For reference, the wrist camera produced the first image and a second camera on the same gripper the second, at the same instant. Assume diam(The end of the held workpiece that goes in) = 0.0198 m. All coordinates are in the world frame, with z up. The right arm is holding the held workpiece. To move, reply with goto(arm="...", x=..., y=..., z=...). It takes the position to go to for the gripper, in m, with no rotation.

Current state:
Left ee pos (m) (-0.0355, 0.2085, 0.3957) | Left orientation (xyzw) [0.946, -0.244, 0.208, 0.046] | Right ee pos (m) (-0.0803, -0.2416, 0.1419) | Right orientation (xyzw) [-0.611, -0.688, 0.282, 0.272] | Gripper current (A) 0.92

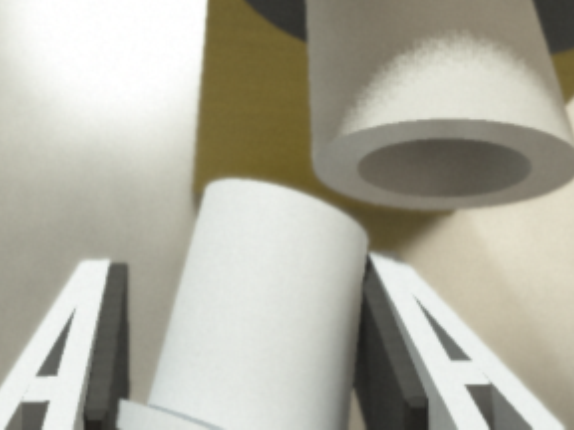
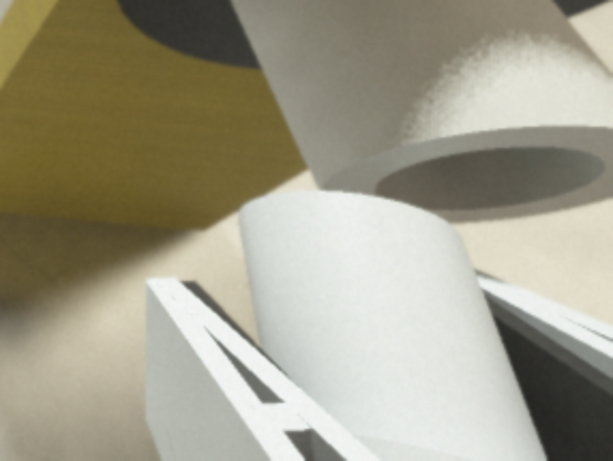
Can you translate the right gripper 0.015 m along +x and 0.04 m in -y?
goto(arm="right", x=-0.0653, y=-0.2816, z=0.1419)
